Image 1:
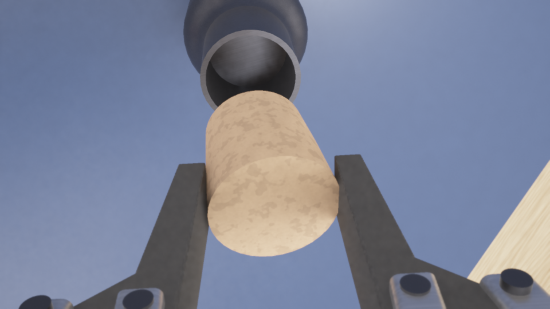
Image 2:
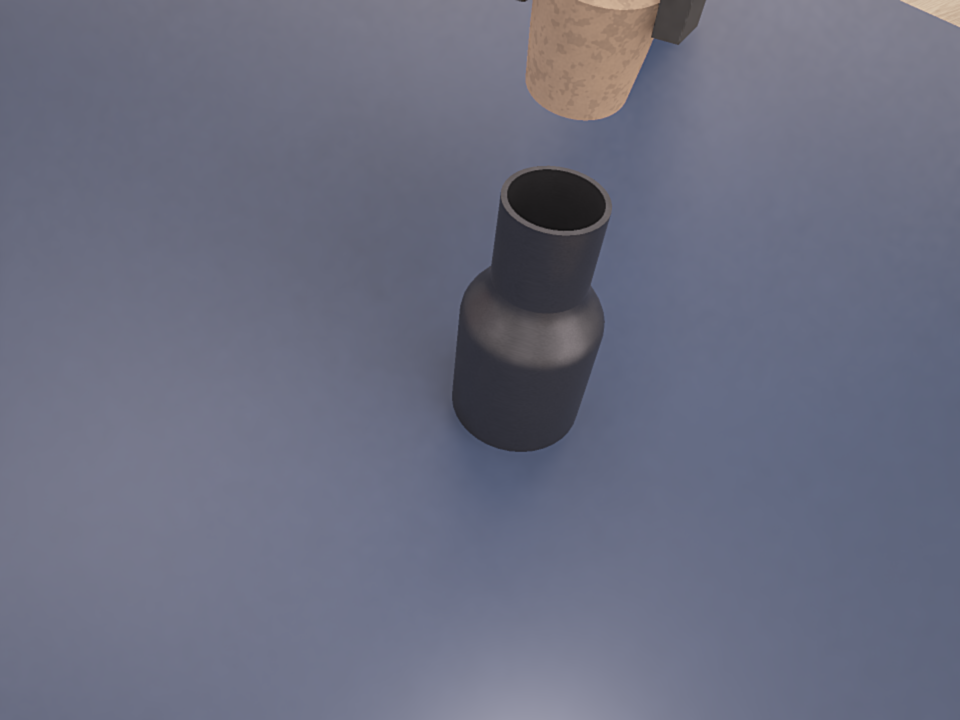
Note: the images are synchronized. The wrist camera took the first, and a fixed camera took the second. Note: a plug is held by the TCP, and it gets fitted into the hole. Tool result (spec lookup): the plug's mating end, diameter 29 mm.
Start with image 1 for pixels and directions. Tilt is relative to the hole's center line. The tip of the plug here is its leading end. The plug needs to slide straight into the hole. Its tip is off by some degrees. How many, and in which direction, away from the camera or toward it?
9 degrees, toward the camera.

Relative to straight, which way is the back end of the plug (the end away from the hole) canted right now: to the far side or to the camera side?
Far side

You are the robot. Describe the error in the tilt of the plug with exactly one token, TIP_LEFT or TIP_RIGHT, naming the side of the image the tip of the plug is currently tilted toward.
TIP_LEFT

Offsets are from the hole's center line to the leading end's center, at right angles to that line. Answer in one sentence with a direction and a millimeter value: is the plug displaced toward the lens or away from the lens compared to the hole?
It is displaced 1 mm away from the lens.

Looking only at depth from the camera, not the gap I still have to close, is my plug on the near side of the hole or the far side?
It's on the far side.

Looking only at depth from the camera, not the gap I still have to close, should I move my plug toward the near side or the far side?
Toward the near side.
